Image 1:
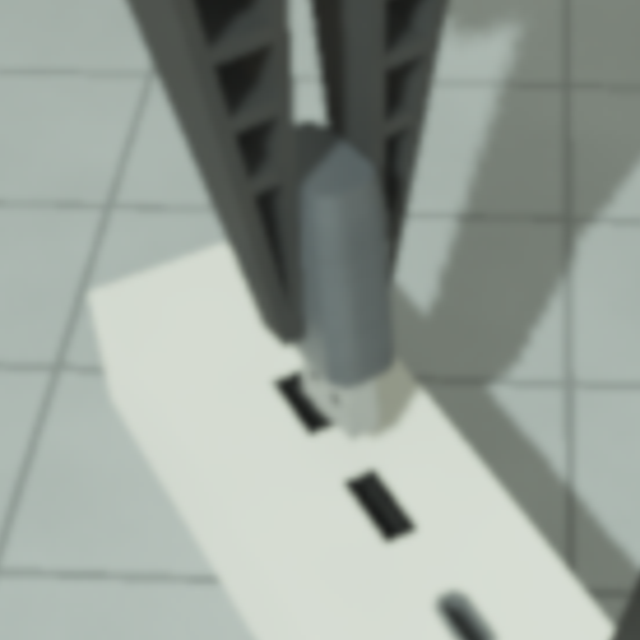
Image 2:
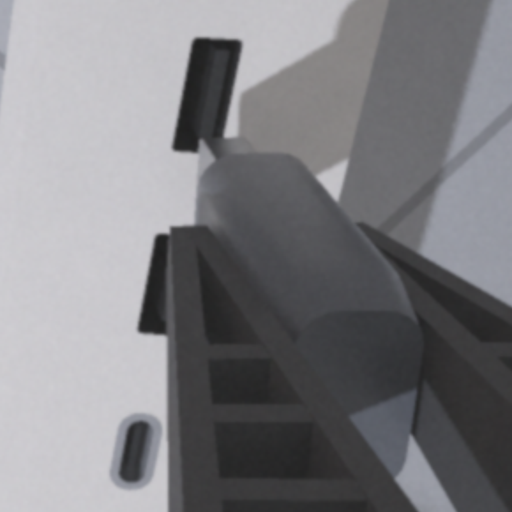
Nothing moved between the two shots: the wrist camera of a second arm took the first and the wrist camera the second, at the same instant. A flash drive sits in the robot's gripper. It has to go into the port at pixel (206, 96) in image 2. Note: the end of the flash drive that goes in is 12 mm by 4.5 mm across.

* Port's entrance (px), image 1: (305, 402)
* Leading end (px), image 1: (341, 409)
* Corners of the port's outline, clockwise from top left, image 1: (269, 381), (301, 368), (342, 423), (309, 437)
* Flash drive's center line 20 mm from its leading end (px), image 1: (330, 299)
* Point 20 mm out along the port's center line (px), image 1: (295, 297)
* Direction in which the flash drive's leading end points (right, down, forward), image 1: [0.01, 0.73, 0.68]
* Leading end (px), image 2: (218, 192)
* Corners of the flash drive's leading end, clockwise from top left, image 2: (199, 137), (246, 135), (236, 245), (191, 246)
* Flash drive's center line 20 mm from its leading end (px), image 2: (270, 274)
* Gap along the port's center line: 5.2 mm
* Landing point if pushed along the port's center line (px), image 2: (206, 173)
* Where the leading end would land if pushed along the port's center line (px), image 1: (343, 435)
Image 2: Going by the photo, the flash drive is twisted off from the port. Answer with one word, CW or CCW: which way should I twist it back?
CW
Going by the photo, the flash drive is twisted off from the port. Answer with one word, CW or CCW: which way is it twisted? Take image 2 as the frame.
CCW
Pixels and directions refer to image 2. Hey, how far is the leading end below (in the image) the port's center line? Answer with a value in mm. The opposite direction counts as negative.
8.4
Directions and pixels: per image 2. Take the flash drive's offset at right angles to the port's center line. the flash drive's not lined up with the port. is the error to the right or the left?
to the right
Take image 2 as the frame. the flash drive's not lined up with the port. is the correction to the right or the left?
to the left
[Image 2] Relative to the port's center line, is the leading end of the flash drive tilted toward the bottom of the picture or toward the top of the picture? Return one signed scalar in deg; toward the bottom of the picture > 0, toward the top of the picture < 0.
1.3
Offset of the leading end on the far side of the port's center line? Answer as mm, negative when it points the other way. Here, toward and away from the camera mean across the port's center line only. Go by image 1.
-7.1
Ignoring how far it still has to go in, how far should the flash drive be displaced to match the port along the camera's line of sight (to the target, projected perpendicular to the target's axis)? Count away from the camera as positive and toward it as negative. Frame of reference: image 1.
+7.1 mm
